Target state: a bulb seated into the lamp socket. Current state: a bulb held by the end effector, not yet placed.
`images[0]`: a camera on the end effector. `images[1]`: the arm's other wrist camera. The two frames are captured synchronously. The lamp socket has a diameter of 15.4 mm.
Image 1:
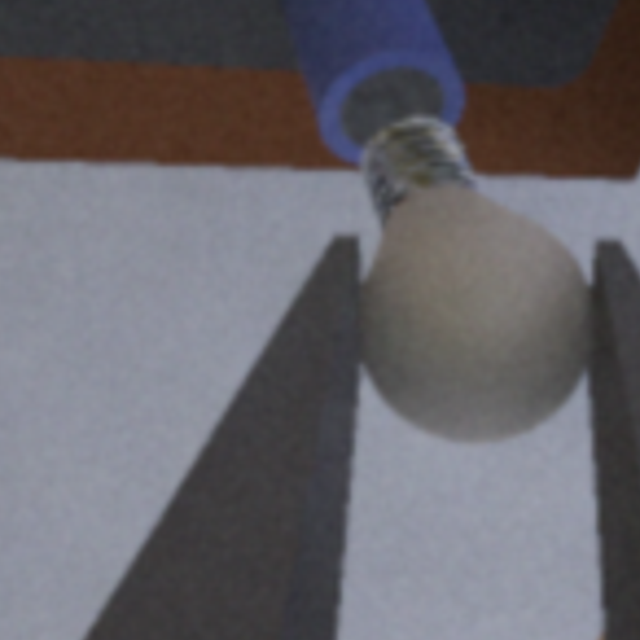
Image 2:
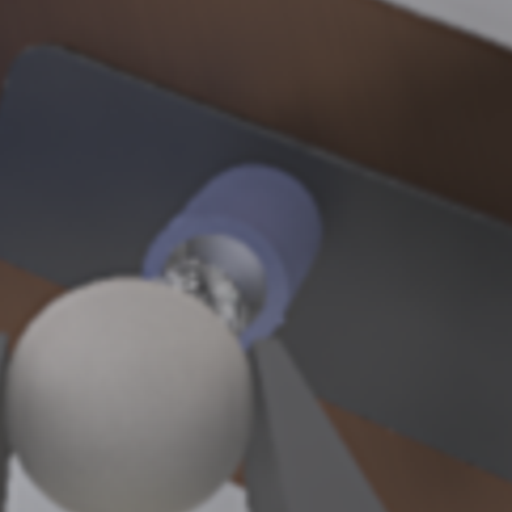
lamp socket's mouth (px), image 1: (392, 110)
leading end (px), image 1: (409, 153)
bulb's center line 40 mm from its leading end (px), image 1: (498, 384)
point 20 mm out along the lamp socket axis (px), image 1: (430, 208)
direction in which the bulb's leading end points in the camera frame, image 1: [-0.28, -0.67, 0.68]
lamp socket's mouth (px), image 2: (213, 285)
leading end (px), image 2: (197, 307)
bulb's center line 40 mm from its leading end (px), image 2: (103, 438)
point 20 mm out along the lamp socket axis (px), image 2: (176, 337)
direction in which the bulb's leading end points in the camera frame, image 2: [0.31, -0.34, 0.89]
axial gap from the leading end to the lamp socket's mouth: 9.2 mm
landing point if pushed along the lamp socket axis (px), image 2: (213, 285)
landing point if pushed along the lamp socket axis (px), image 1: (392, 110)
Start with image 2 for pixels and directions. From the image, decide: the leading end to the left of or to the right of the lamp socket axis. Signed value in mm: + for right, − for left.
0.0
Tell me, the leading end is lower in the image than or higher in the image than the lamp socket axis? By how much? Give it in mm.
0.0 mm
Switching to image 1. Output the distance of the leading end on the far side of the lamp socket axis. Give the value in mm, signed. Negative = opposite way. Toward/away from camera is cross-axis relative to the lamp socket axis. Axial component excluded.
0.0
